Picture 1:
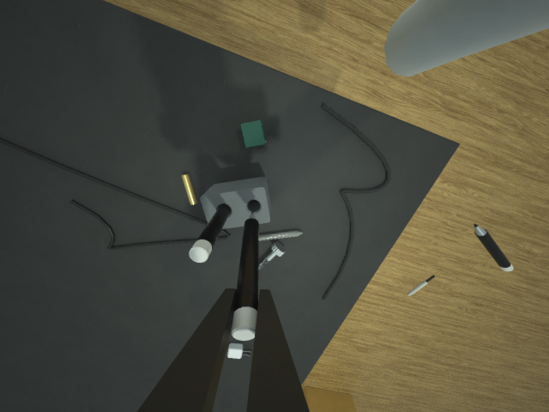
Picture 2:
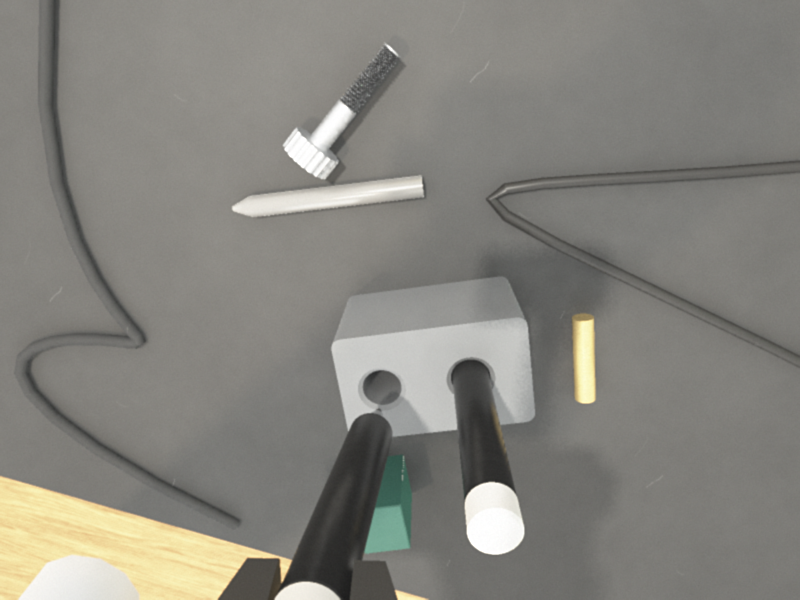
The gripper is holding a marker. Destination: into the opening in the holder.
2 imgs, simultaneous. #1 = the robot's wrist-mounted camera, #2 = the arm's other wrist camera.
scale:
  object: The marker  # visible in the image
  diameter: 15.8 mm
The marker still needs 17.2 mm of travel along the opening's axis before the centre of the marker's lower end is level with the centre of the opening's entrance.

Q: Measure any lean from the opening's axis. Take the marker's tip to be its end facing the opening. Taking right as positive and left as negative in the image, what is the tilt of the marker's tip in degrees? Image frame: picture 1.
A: -5°
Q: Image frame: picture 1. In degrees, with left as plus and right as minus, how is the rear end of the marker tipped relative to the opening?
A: -5°
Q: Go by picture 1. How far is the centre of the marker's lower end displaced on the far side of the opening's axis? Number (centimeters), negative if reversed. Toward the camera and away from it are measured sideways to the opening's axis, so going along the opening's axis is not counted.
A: 0.0
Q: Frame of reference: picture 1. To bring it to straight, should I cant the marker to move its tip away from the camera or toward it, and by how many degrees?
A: Tip away from the camera, 9°
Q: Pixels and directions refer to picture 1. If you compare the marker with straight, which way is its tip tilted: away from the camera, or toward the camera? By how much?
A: Toward the camera, 9 degrees
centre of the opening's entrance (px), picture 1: (253, 206)
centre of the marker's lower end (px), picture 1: (252, 211)
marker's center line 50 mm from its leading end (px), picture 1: (250, 240)
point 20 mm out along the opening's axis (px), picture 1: (252, 212)
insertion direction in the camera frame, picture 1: [-0.02, -0.37, 0.93]
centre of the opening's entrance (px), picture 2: (381, 389)
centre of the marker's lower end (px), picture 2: (379, 410)
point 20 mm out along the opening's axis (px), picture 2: (378, 413)
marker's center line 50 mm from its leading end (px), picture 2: (360, 464)
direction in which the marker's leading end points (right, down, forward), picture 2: [0.08, -0.17, 0.98]
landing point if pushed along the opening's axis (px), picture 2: (381, 390)
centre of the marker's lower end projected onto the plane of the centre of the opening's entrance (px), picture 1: (253, 206)
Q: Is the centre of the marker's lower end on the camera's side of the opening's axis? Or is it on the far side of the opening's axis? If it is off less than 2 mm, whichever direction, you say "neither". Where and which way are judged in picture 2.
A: neither
